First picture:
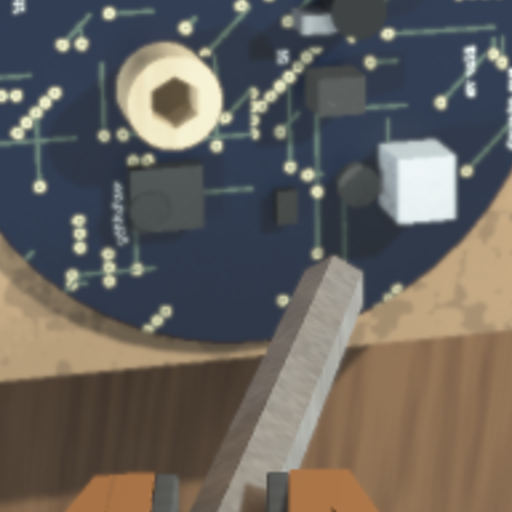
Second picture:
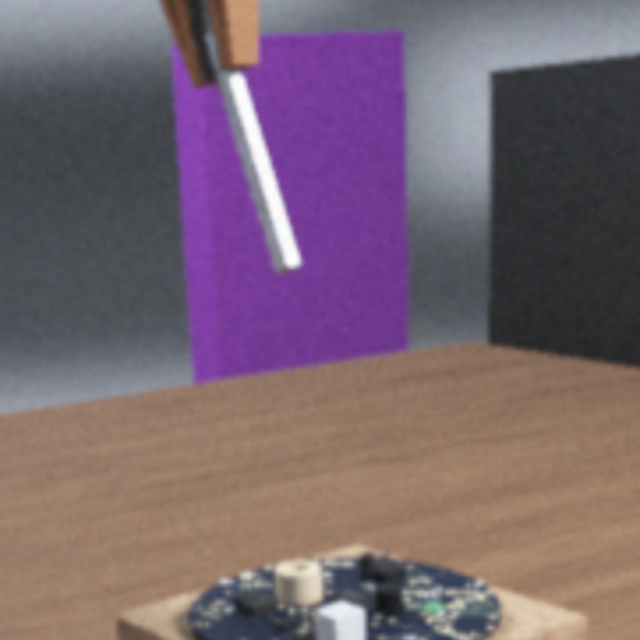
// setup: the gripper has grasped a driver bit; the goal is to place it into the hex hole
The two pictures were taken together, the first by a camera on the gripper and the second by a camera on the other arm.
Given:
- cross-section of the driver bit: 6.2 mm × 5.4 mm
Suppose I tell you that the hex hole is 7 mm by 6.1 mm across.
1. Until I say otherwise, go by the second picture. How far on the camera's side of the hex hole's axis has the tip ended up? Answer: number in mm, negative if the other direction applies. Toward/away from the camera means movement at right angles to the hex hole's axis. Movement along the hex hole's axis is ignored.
-0.4
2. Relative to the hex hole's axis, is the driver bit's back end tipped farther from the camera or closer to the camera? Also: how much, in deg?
18° farther
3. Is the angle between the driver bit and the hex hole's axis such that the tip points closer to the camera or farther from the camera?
Closer
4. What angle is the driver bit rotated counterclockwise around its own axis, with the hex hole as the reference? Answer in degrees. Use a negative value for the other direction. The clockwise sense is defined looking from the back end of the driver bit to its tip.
1
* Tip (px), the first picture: (334, 285)
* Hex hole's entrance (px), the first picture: (175, 102)
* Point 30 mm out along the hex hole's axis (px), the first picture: (225, 163)
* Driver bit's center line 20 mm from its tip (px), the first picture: (301, 362)
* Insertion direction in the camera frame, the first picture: [-0.27, -0.25, 0.93]
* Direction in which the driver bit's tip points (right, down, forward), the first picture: [0.13, -0.28, 0.95]
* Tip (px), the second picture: (288, 269)
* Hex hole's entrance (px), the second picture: (297, 568)
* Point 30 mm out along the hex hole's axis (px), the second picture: (293, 458)
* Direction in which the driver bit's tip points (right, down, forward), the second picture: [0.29, 0.96, -0.02]
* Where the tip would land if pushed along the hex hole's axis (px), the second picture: (300, 567)
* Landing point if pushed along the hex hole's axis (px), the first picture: (175, 97)
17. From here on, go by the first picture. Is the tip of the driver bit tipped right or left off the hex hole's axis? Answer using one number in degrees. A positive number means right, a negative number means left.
23
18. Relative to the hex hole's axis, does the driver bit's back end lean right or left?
Left
